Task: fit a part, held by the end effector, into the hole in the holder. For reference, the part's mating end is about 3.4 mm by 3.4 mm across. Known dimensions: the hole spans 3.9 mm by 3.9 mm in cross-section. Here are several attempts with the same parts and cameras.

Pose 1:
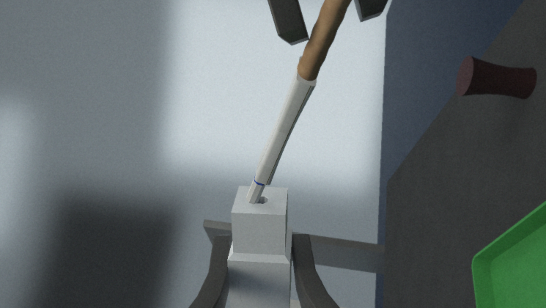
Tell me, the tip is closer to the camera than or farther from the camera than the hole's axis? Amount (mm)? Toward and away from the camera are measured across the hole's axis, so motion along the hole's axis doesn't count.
closer, 1.1 mm
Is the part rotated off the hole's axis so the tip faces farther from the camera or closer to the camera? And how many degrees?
farther, 19°
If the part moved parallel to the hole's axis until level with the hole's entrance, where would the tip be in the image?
[252, 201]
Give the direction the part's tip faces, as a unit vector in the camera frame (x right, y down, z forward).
[-0.29, 0.67, 0.68]

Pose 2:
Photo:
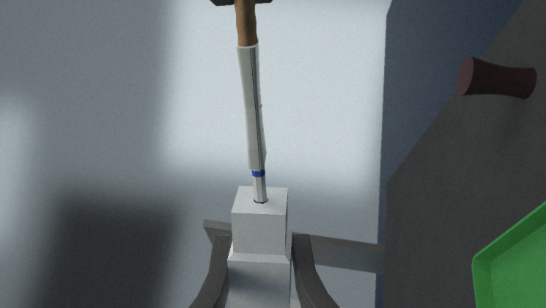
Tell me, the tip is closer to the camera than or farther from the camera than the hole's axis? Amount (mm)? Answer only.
0.0 mm
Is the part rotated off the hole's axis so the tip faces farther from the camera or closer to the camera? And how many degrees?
farther, 2°
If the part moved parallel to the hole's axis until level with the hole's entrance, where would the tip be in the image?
[260, 199]
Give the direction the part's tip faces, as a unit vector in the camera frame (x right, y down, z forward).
[0.07, 0.88, 0.48]

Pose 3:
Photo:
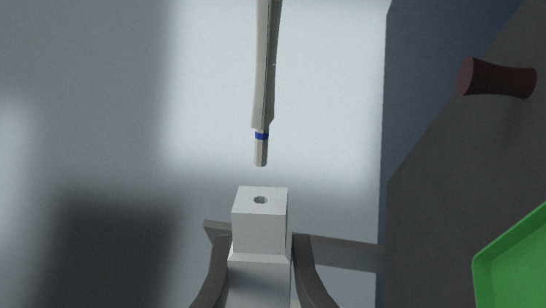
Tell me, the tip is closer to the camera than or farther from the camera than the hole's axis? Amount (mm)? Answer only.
farther, 2.4 mm
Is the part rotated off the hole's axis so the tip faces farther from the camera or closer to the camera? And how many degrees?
0°
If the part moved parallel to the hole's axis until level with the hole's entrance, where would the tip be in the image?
[260, 195]
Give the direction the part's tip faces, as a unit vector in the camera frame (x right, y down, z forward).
[-0.06, 0.89, 0.45]

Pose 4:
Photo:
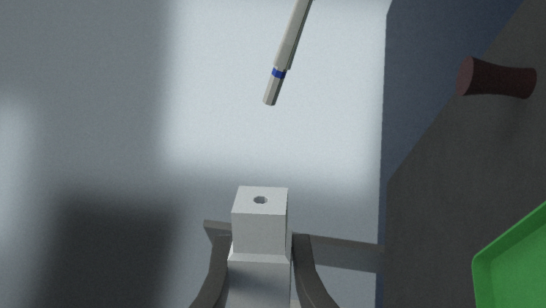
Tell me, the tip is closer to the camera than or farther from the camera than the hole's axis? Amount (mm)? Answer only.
farther, 2.0 mm
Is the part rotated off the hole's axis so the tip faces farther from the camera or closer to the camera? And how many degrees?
farther, 13°
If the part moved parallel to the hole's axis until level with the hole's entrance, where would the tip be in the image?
[269, 195]
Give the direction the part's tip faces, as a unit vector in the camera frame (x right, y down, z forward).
[-0.28, 0.73, 0.62]

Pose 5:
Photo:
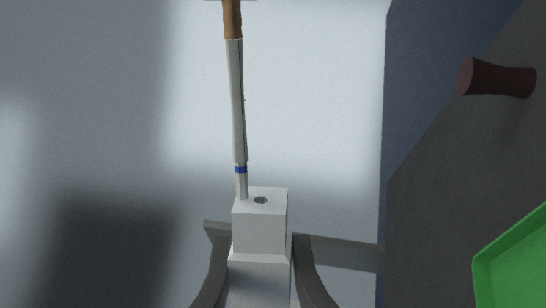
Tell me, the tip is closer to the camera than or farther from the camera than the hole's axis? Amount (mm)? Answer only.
farther, 0.7 mm
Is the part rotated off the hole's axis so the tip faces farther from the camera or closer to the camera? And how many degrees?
closer, 7°
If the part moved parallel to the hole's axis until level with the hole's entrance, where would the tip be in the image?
[242, 198]
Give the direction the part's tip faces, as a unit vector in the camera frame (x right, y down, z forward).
[0.04, 0.94, 0.34]
